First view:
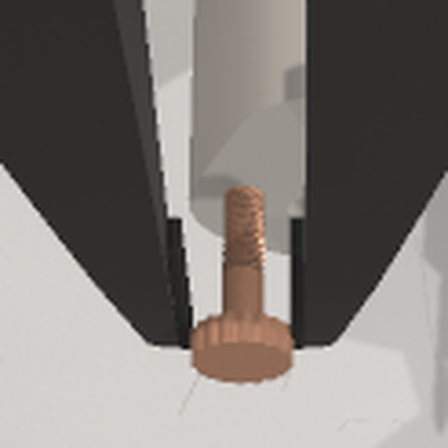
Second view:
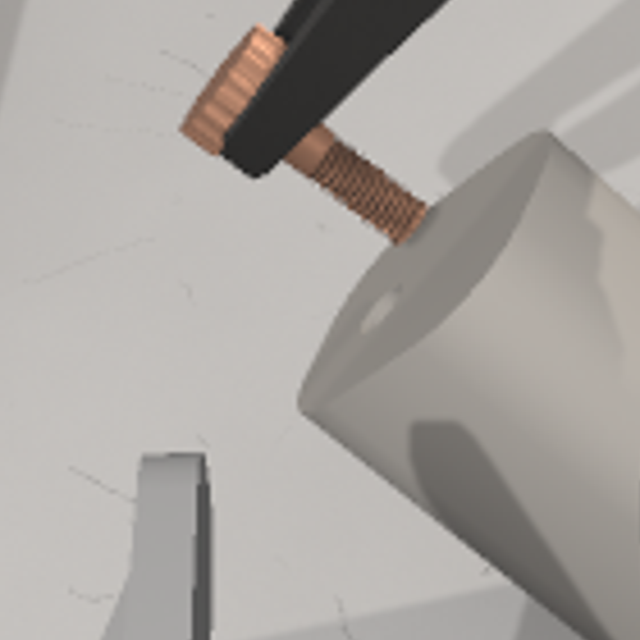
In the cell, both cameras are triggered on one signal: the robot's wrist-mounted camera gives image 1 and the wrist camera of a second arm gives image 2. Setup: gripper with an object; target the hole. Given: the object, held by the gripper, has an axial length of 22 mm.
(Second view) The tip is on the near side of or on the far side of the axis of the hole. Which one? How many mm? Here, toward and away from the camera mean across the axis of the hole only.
Far side, 5.7 mm

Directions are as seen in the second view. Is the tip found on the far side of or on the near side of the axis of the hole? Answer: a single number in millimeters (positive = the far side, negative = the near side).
+5.7

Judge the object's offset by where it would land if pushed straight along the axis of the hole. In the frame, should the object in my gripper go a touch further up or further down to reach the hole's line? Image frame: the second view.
down

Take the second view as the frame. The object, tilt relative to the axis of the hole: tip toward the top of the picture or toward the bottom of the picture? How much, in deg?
Up, 3°

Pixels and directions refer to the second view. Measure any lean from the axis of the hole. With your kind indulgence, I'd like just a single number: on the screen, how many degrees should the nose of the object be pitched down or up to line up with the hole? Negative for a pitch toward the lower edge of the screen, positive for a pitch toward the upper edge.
-3°
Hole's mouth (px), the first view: (309, 209)
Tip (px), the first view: (244, 195)
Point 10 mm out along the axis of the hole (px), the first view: (310, 279)
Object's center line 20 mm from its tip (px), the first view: (242, 345)
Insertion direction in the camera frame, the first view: [0.00, -0.91, 0.41]
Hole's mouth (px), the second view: (380, 310)
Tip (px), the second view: (411, 225)
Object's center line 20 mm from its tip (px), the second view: (239, 93)
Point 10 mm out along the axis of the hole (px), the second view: (297, 240)
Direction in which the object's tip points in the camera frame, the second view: [0.78, 0.56, 0.28]
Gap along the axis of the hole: 1.4 mm
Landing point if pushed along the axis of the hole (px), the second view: (423, 235)
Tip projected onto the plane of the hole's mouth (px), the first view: (244, 185)

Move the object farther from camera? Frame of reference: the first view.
Yes

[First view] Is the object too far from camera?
No
